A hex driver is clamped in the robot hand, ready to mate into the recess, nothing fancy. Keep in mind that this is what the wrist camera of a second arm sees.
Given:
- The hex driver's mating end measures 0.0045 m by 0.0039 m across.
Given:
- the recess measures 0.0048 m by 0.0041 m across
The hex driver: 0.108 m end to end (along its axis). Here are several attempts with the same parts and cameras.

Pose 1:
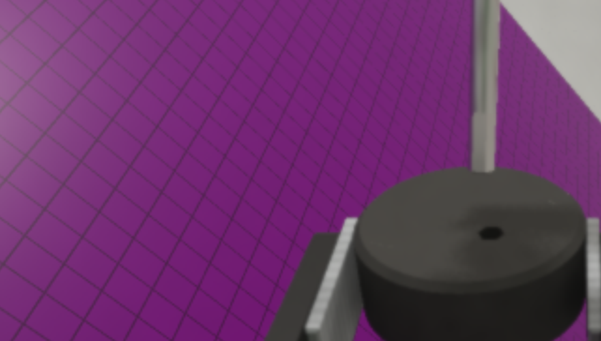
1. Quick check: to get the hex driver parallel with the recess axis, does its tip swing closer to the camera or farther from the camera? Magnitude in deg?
14° farther

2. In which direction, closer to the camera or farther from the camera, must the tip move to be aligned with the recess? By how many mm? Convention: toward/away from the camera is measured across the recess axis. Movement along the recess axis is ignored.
1 mm closer
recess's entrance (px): (491, 233)
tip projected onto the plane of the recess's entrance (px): (484, 231)
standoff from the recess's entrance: 12 mm

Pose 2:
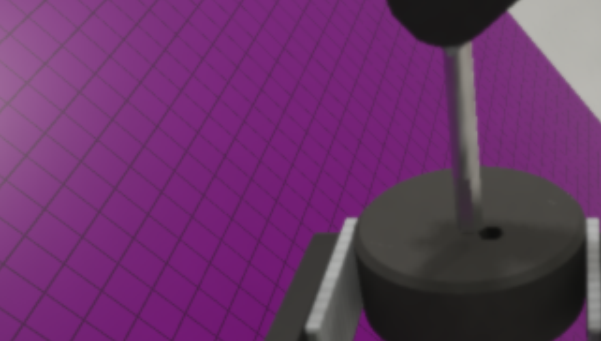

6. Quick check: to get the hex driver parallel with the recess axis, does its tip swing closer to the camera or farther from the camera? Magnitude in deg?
6° farther

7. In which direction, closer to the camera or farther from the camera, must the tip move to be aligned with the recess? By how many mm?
1 mm farther
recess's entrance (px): (491, 233)
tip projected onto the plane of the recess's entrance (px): (470, 237)
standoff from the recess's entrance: 2 mm

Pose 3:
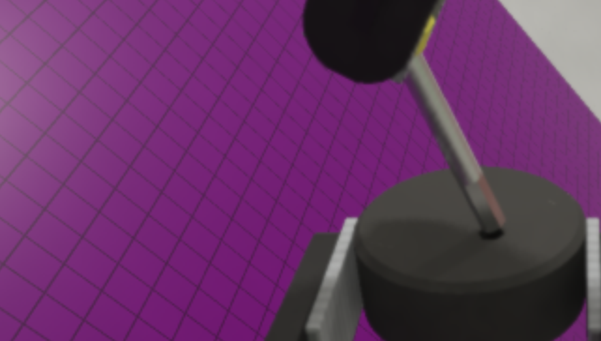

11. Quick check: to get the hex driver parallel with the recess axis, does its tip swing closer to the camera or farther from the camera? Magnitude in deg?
3° farther

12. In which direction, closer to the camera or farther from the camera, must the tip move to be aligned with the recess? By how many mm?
1 mm closer
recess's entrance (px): (491, 233)
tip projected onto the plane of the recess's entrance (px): (494, 230)
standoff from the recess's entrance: 1 mm

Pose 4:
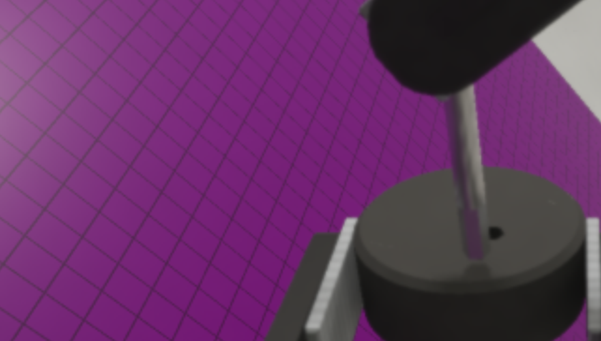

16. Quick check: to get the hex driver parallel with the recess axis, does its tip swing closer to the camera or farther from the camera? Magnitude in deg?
4° closer

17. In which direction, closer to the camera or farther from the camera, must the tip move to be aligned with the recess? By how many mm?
10 mm farther
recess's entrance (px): (491, 233)
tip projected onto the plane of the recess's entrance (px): (478, 266)
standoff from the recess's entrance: 3 mm

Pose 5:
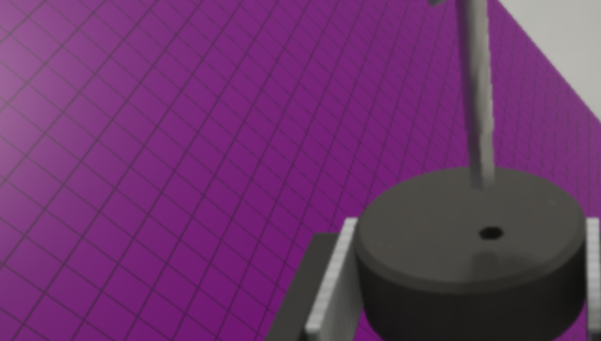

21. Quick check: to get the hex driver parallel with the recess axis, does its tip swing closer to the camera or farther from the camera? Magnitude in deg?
0°

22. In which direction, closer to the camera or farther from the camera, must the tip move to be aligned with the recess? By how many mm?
4 mm farther
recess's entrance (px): (491, 233)
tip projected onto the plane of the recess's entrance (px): (486, 244)
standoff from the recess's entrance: 12 mm

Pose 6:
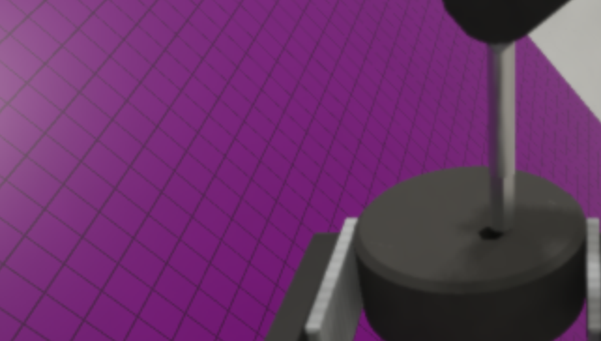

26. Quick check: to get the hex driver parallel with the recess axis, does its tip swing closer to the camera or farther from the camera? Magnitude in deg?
8° farther

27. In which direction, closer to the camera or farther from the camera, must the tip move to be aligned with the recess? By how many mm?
1 mm closer
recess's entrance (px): (491, 233)
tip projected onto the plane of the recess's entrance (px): (502, 229)
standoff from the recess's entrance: 0 mm

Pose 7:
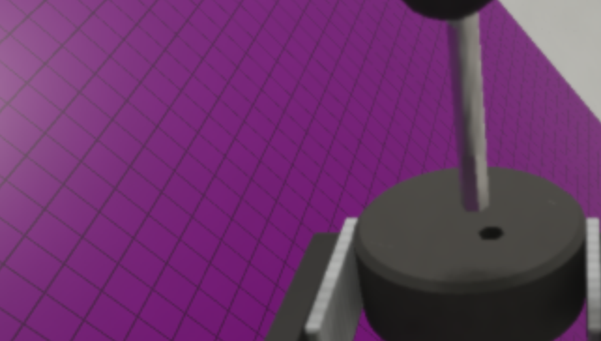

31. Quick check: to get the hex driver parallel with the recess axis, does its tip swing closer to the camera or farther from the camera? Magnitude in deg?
0°

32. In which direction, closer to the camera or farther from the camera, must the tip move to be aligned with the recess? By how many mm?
9 mm farther
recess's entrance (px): (491, 233)
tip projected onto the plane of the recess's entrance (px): (479, 264)
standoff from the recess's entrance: 11 mm
